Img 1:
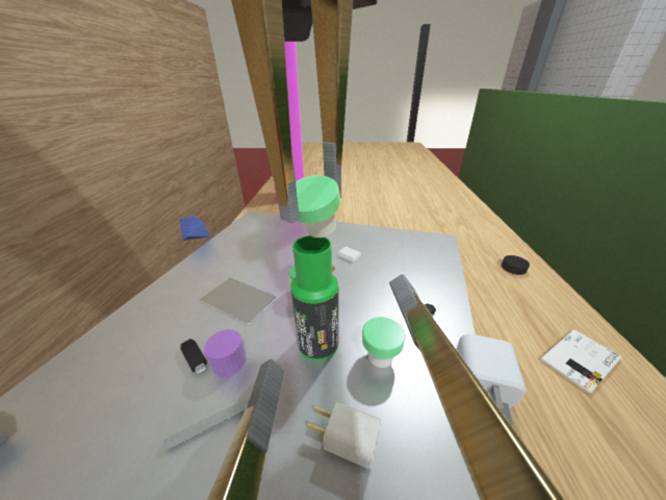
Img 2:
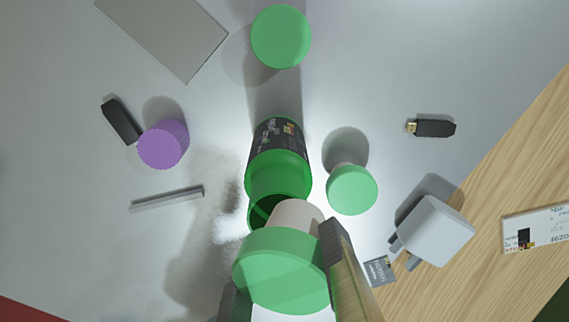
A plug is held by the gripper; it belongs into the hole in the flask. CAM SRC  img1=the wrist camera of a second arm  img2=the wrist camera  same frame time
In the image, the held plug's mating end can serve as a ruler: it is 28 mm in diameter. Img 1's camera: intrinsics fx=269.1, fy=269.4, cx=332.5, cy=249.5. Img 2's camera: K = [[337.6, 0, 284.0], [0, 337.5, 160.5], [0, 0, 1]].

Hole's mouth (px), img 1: [312, 244]
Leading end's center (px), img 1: [321, 226]
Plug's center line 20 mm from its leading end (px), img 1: [315, 207]
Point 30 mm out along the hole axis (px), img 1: [309, 209]
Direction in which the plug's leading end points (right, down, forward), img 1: [0.18, 0.63, 0.75]
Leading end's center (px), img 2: [299, 218]
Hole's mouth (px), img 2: [278, 219]
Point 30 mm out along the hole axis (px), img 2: [277, 259]
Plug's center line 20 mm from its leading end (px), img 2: [289, 254]
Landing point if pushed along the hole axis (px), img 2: [297, 206]
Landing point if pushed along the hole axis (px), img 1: [321, 238]
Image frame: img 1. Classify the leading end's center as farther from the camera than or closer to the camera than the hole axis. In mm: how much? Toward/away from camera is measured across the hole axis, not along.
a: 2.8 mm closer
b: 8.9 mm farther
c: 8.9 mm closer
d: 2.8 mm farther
b
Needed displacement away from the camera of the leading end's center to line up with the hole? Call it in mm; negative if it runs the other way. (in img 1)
-8.9
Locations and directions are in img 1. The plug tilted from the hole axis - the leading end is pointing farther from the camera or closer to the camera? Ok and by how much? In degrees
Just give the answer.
17° farther
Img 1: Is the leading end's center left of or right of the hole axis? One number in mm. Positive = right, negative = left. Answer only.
8.2
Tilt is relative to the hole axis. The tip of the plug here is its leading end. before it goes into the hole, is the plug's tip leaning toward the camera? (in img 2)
yes
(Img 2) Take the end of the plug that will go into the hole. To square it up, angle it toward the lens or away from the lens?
Away from the lens
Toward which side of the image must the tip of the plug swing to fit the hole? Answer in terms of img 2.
Left
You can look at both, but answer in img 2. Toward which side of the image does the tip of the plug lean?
Right
